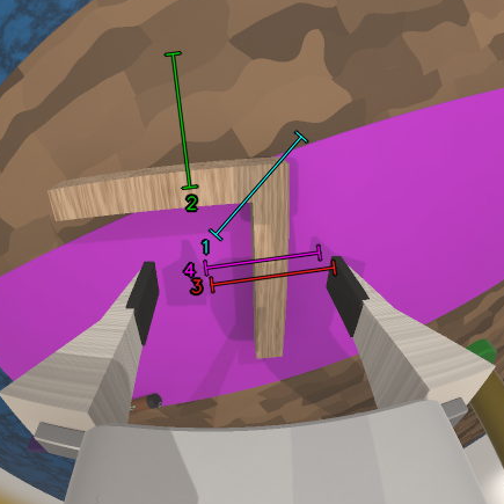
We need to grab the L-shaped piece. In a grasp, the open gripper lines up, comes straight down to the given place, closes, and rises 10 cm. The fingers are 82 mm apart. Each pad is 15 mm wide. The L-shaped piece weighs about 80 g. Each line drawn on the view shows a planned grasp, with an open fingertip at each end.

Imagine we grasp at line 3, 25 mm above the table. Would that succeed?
No.
